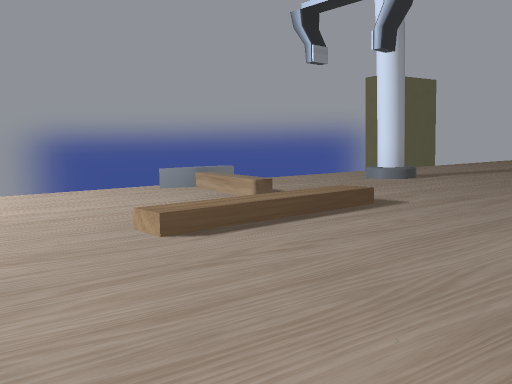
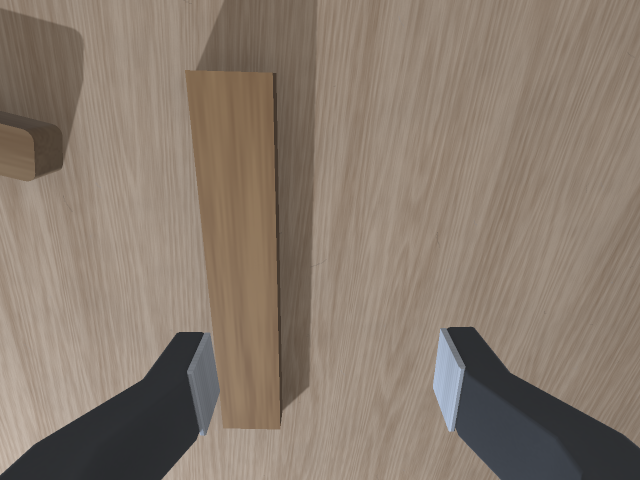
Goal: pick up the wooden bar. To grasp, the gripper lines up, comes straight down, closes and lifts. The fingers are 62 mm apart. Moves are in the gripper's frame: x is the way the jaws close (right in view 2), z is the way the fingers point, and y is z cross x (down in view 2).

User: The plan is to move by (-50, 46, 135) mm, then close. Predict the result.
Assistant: It's held firmly, and lifts cleanly.
